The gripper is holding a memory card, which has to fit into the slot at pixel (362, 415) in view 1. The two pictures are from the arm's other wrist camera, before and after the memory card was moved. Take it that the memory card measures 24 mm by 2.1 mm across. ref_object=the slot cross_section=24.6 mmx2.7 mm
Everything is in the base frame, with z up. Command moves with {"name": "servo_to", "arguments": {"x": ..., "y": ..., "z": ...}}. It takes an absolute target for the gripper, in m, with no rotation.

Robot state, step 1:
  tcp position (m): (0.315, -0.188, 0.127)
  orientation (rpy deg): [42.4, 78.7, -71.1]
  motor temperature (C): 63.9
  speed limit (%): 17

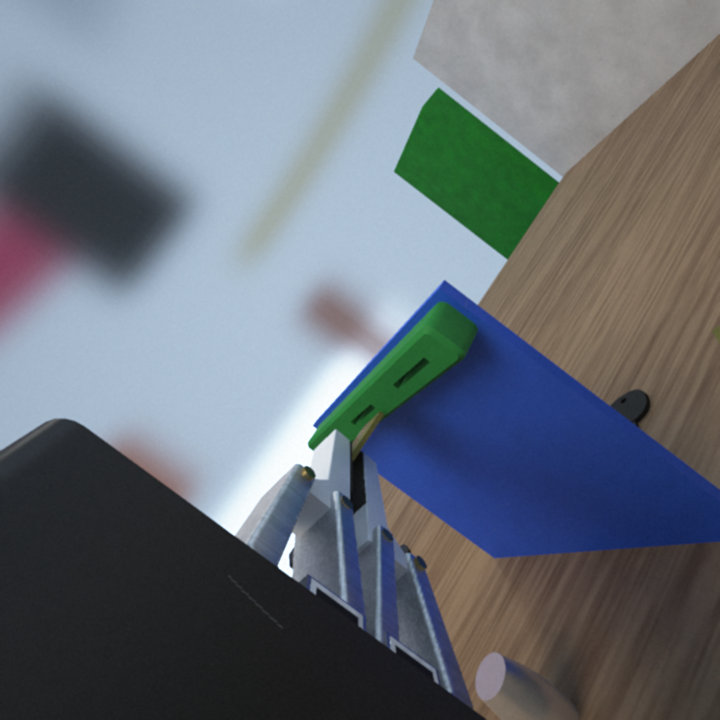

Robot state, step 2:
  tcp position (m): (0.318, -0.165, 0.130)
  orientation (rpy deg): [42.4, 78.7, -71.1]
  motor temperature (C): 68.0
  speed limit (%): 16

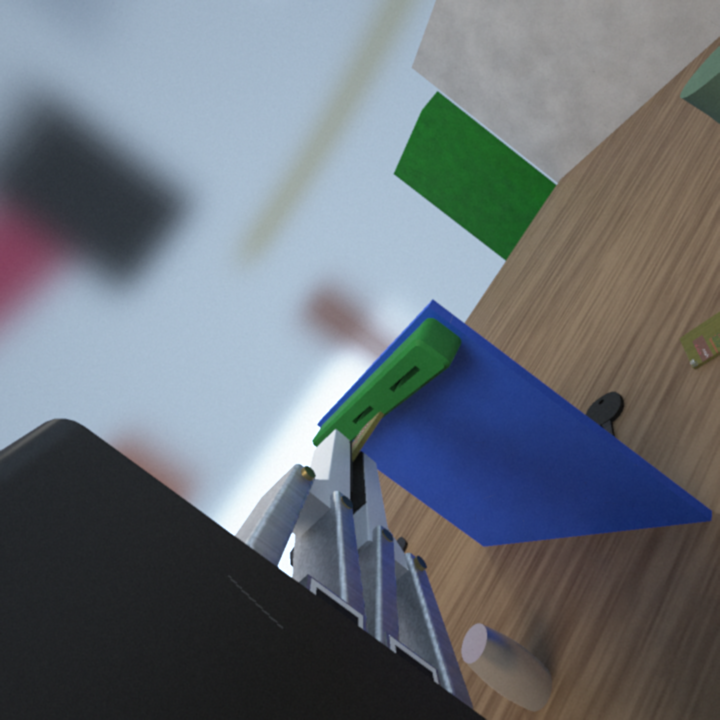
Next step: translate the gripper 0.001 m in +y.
{"name": "servo_to", "arguments": {"x": 0.318, "y": -0.164, "z": 0.130}}

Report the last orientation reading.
[42.4, 78.7, -71.1]
